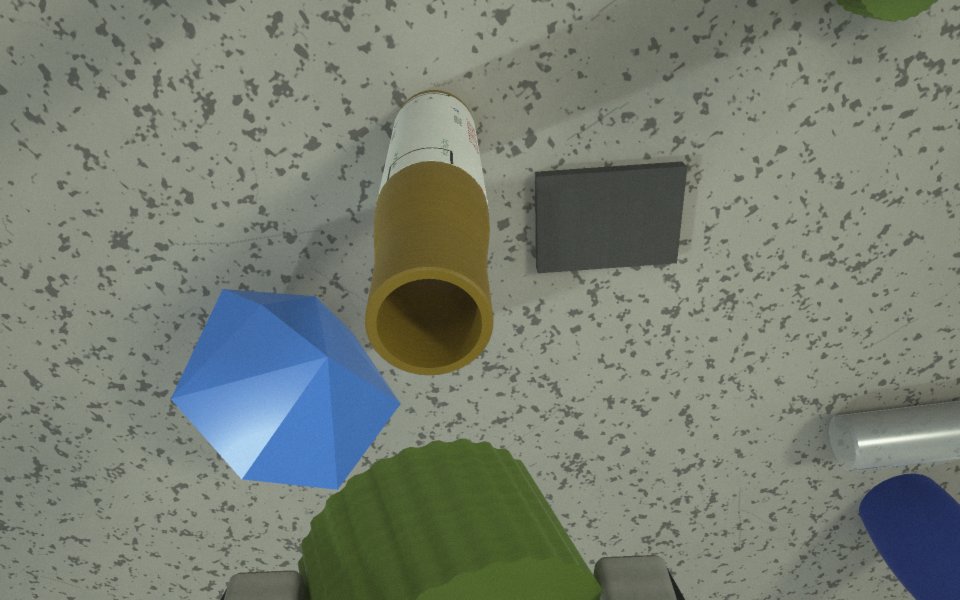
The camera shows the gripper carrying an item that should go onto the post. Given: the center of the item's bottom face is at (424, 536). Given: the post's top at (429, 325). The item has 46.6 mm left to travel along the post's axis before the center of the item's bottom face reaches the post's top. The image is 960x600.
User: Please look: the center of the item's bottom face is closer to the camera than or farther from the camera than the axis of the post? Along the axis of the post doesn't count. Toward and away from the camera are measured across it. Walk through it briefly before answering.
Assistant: Leading end at (424, 536), post at (429, 325)
Gap along the axis ≈ 46.6 mm
Pushed straight on, it lands at (429, 329)
Its miss has a component of 4.2 px farther from the camera
Scale that way ≈ 4.58 px/mm
Offset = 4.2 / 4.58 = 0.9 mm
Final answer: Farther
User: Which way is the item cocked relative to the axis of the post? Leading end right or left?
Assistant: Left
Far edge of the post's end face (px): (428, 374)
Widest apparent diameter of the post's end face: 124 px
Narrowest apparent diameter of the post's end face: 104 px
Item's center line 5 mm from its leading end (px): (437, 569)
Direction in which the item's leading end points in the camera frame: [-0.37, -0.47, 0.80]
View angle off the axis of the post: 33 degrees
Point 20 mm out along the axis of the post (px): (427, 393)
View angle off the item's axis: 52 degrees
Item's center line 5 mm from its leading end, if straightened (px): (423, 571)
